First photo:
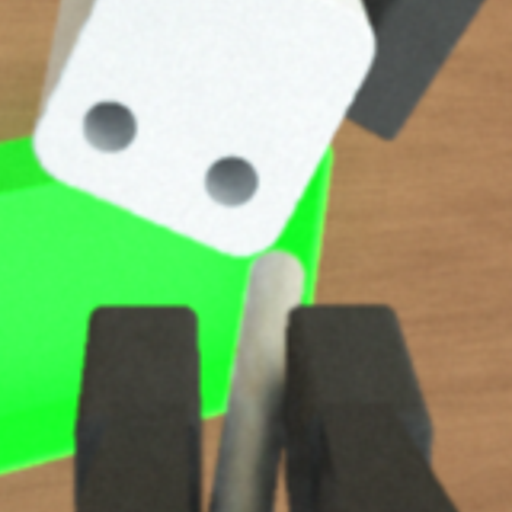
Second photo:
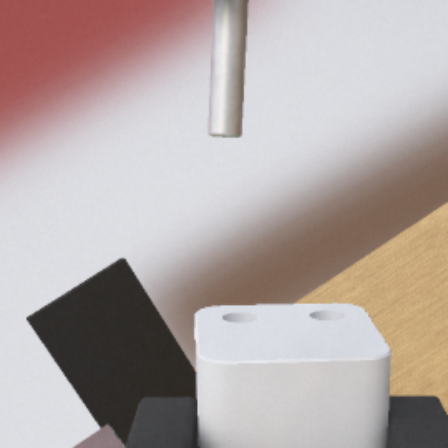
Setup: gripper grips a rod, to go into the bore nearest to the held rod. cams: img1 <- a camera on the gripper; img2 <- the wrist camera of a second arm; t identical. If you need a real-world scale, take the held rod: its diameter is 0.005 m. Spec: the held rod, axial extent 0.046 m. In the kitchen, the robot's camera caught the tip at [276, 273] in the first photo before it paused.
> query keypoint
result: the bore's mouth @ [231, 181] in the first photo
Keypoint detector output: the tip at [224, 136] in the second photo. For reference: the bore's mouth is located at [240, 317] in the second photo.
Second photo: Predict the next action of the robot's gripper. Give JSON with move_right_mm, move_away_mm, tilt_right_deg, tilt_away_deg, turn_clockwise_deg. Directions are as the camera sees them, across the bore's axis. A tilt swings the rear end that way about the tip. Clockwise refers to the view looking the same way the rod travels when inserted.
{"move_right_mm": 2.1, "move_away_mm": 3.3, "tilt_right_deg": -4, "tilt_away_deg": -8, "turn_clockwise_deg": 0}
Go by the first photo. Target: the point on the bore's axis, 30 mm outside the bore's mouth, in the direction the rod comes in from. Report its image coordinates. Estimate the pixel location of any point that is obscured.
[240, 298]
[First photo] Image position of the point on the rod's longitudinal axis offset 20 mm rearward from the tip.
[259, 388]
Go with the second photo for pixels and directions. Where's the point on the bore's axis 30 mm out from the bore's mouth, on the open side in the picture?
[238, 125]
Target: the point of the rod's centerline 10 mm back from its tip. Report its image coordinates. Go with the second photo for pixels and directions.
[228, 65]
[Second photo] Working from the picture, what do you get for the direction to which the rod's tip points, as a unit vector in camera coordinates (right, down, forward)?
[-0.06, 0.97, 0.23]
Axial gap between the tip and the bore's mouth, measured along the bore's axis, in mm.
28.7 mm
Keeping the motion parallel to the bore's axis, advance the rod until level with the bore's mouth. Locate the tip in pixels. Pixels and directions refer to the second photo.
[227, 323]
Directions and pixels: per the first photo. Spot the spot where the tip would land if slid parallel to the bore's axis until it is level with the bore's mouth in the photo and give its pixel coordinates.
[263, 164]
